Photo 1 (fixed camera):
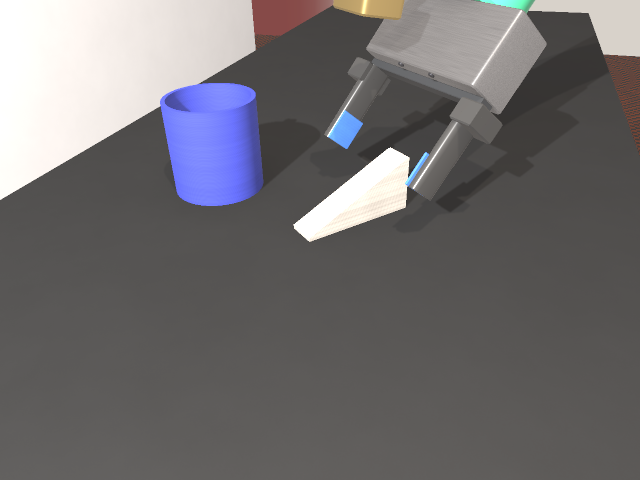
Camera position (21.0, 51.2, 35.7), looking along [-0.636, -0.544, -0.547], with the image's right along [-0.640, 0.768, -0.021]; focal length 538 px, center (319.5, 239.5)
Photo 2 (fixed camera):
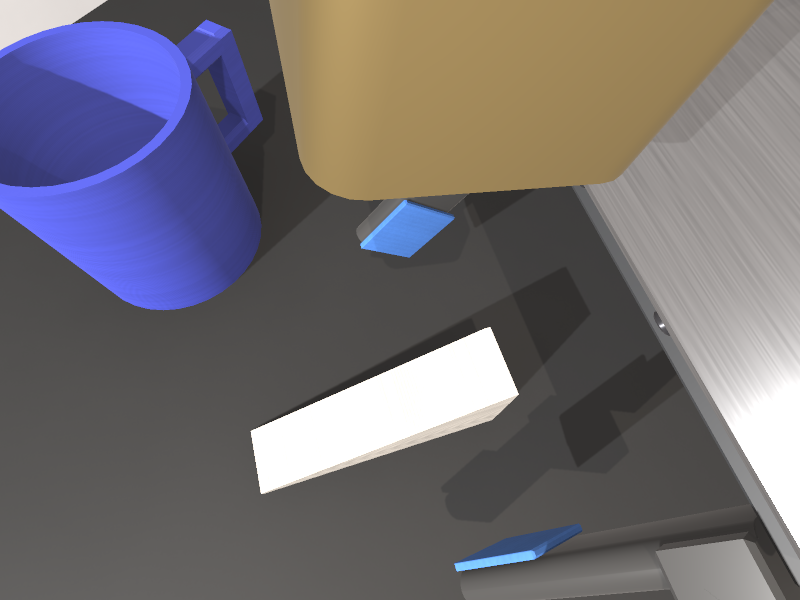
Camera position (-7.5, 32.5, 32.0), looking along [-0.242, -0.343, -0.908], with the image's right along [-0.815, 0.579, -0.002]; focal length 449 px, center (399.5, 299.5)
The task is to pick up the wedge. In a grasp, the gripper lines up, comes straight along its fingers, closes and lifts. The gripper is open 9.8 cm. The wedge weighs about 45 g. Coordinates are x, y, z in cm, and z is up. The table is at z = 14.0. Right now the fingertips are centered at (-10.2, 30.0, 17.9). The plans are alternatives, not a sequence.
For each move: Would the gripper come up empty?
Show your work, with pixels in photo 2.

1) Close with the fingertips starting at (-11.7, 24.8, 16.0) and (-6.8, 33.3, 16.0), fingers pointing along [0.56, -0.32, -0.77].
Open fingertips: (377, 270) and (400, 544)
Their height above the table: 2.0 cm
Way in: clear.
The fingers overlap it by 4.1 cm from their tips.
Width at the pads: 2.6 cm
Once gripped, the pads press on it head-on.
Weight: about 45 g
Center of mass: (405, 408)
The pads can hold that.
Answer: No.

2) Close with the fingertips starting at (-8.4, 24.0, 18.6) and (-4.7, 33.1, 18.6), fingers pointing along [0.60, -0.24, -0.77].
Open fingertips: (278, 265) and (324, 598)
Their height above the table: 4.6 cm
Way in: clear.
Between the pads: nothing. They close 2.0 cm to the side of it.
Answer: Yes.
